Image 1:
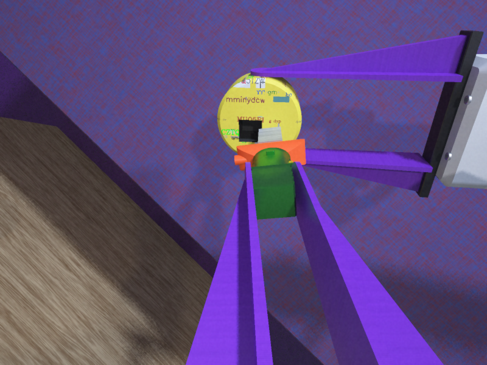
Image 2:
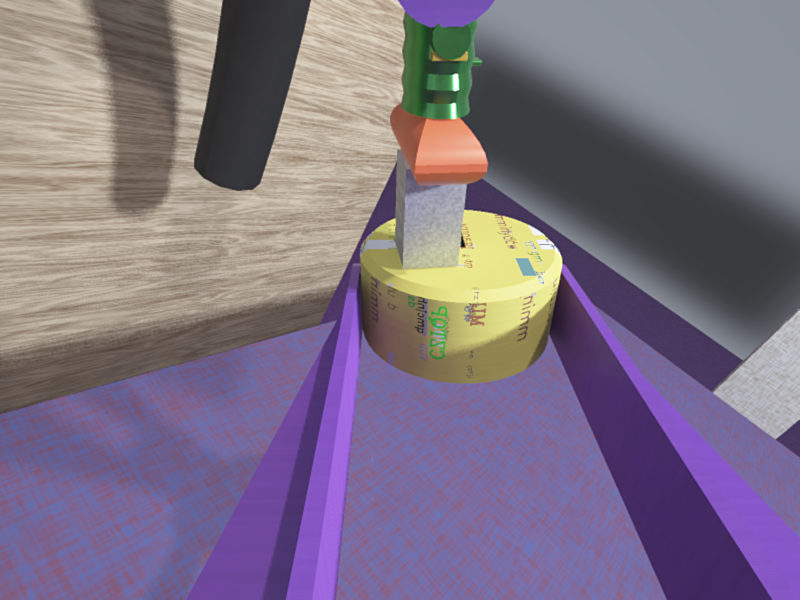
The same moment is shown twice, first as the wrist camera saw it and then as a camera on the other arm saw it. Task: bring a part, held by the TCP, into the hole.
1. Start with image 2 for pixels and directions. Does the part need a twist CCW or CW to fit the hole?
It needs an 8° twist CW.
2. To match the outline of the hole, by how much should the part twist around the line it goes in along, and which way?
Clockwise, 8°.
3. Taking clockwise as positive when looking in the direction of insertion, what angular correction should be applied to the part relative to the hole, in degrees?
8°
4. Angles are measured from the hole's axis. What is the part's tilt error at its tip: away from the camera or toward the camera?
The tip is off by 2° away from the camera.
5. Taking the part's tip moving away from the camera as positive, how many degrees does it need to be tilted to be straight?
-2°
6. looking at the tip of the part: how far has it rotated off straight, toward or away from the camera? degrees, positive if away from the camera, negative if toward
+2°
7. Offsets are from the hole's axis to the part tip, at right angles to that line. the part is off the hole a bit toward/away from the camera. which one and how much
toward, 13.0 mm
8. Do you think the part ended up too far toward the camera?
Yes
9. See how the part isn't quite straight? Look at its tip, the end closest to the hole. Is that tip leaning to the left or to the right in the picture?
Left
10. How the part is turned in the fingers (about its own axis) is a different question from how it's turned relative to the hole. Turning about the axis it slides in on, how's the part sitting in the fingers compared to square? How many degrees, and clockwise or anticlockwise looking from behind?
8 degrees anticlockwise
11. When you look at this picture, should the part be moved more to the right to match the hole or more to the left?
right
